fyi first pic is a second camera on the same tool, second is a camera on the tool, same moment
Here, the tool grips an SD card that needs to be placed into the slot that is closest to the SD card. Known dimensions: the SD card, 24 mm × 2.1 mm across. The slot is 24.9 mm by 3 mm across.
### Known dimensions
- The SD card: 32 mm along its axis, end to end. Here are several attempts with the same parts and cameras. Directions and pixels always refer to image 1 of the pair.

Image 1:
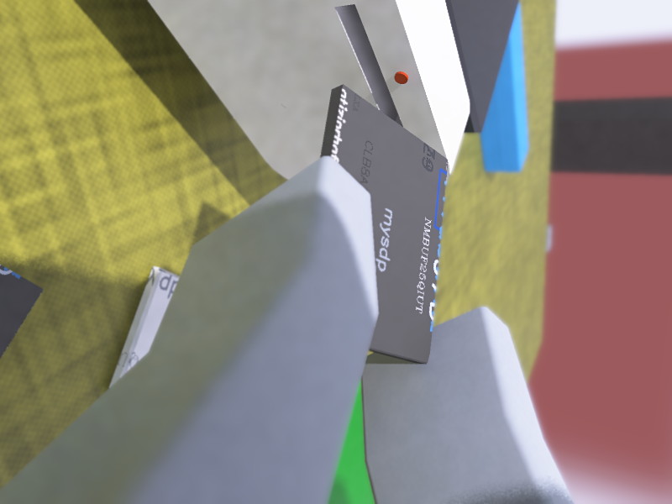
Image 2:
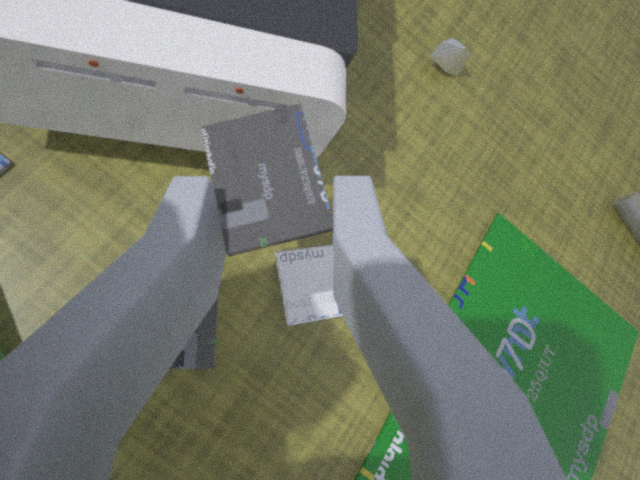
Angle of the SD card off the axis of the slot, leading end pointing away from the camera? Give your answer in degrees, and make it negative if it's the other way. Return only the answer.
-8

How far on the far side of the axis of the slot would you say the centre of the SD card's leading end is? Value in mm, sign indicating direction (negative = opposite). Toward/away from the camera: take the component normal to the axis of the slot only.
+0.2
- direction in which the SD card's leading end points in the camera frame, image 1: [0.15, -0.95, 0.28]

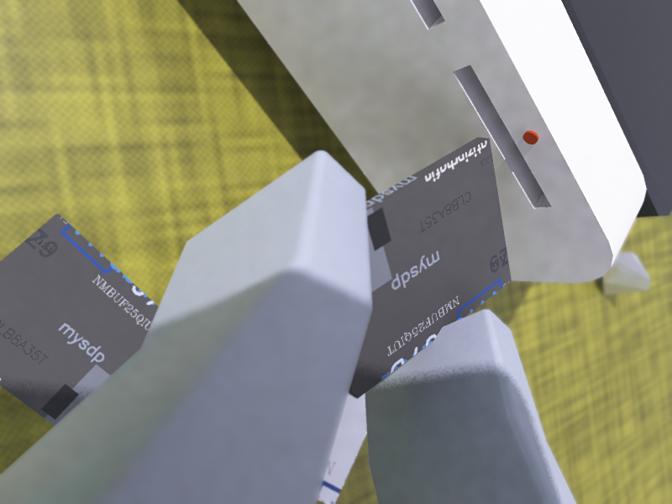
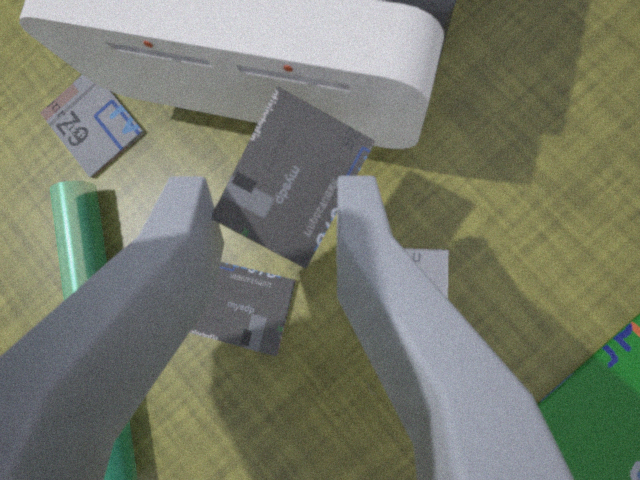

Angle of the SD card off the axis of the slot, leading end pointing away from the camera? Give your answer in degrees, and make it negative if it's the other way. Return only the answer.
+3

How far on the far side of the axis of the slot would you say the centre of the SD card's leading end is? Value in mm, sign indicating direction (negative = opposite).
+7.8
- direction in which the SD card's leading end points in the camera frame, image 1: [0.79, -0.47, 0.39]

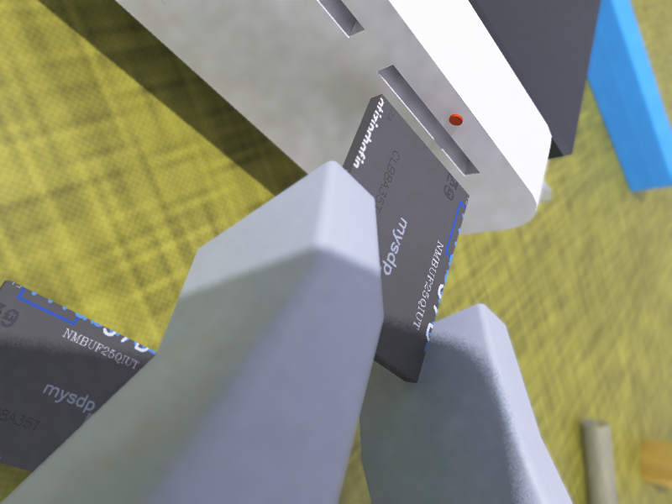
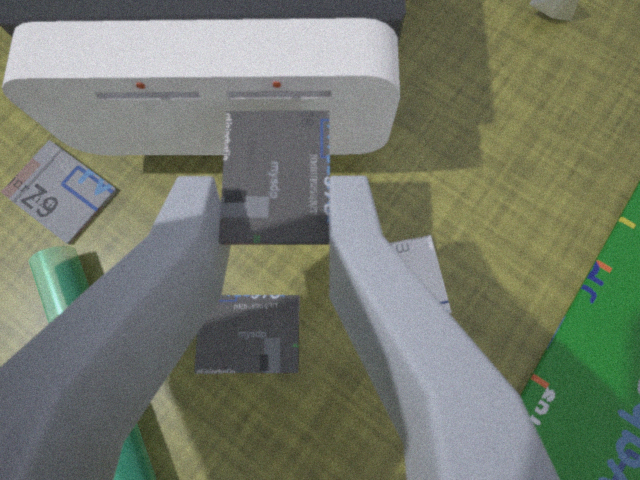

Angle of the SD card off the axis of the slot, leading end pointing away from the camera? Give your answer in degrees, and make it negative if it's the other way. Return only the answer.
0

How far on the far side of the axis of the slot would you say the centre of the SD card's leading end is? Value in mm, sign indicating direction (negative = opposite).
0.0
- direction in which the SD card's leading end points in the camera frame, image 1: [0.33, -0.85, 0.41]

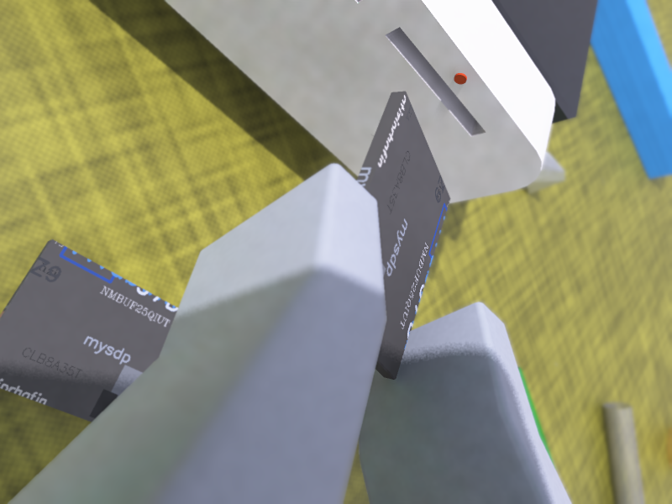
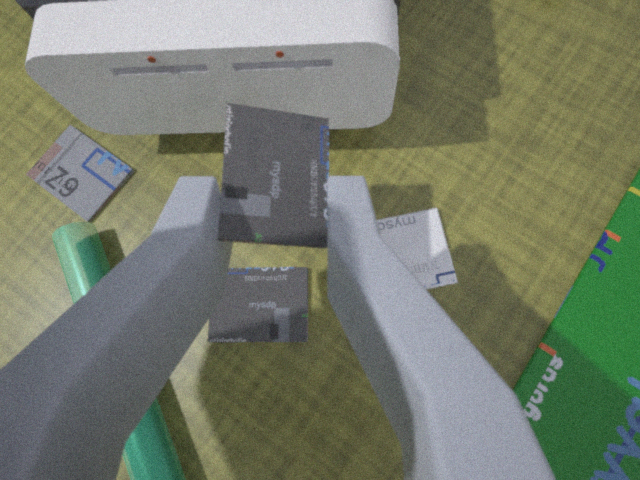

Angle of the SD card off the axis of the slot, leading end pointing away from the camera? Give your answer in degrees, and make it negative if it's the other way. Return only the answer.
0

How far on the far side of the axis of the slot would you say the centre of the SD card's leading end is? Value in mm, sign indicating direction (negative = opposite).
-1.5
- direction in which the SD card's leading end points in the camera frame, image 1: [0.34, -0.85, 0.41]

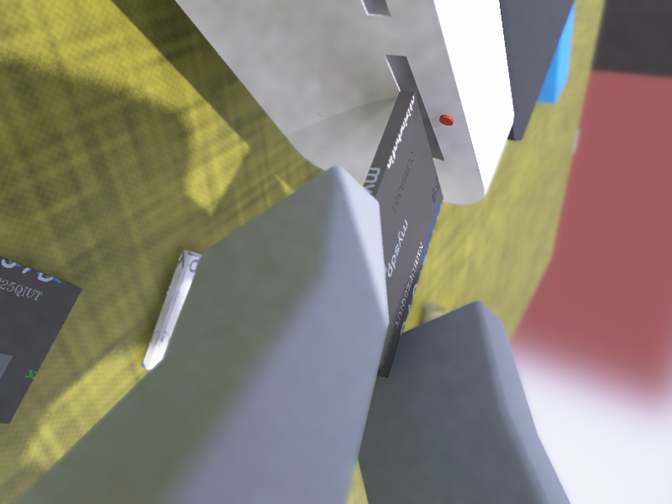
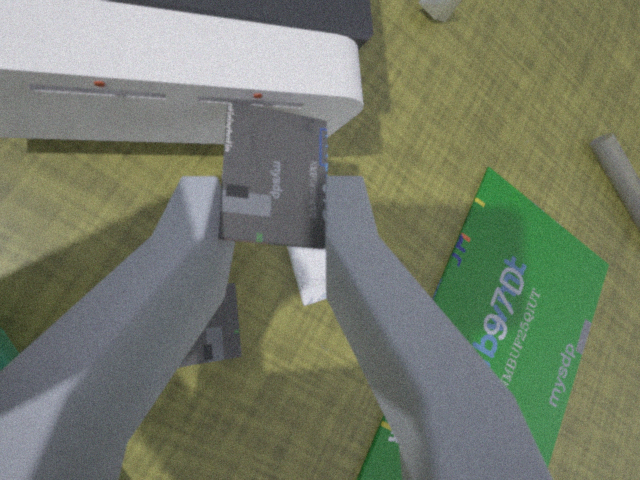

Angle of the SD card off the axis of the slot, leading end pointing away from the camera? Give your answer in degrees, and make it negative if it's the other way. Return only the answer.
+12

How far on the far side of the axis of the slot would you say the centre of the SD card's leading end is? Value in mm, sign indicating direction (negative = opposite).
+5.2
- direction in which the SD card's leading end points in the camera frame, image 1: [0.33, -0.85, 0.41]

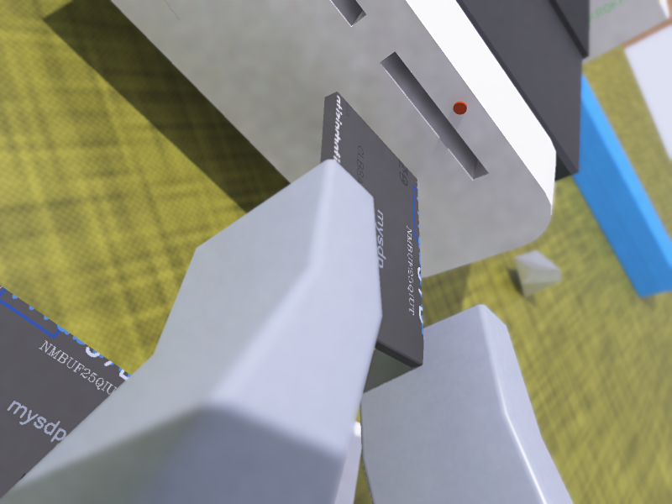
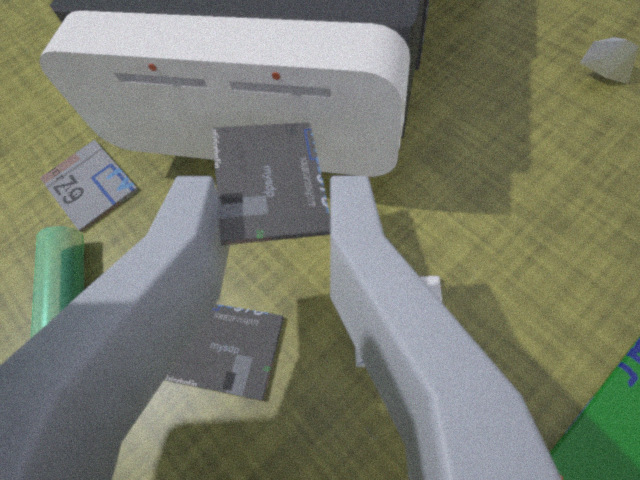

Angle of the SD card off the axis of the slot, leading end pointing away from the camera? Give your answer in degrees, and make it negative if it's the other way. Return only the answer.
-12

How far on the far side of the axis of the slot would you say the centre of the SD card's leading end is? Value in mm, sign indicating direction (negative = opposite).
+3.3
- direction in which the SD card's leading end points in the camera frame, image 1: [0.04, -0.88, 0.47]
